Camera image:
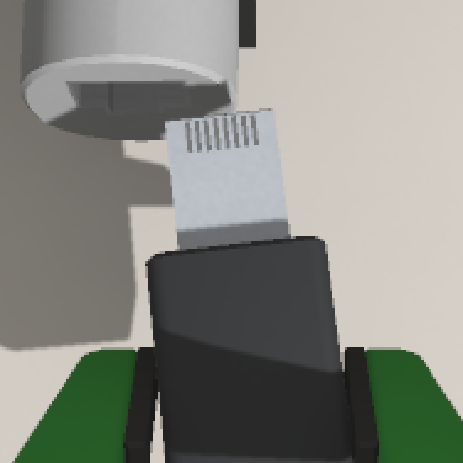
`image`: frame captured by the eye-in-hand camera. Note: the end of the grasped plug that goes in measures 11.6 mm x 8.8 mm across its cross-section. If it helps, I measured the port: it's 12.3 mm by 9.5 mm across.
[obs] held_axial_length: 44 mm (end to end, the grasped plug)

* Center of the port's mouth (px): (129, 94)
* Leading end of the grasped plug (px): (220, 124)
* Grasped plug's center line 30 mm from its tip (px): (252, 399)
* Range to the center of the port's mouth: 14.8 cm
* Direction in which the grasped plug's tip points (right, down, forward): [-0.12, -0.96, 0.26]
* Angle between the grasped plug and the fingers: 49°
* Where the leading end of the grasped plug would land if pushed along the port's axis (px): (220, 77)
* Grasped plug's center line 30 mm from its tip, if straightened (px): (218, 401)

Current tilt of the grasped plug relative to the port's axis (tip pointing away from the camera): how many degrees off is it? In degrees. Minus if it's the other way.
1

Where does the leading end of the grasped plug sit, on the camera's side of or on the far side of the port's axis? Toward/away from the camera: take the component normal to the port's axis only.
Camera's side

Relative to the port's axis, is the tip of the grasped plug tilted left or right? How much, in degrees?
Left, 7°

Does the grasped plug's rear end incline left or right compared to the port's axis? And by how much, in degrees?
Right, 7°

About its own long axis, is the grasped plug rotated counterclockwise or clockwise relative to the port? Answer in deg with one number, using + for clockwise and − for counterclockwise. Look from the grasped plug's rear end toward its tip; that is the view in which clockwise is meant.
1
